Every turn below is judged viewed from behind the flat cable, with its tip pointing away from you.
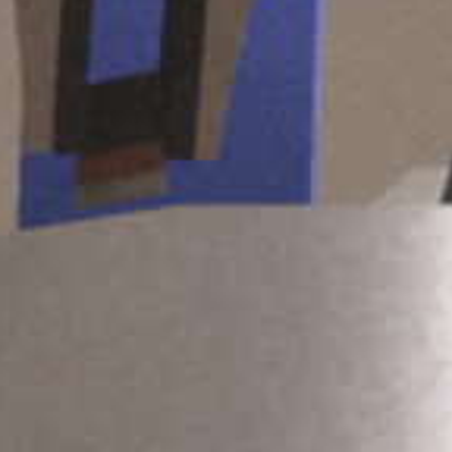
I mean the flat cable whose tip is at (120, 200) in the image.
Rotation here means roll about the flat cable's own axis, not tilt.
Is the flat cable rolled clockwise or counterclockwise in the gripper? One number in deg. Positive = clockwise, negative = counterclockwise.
+24
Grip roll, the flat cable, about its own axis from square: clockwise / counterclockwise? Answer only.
Clockwise
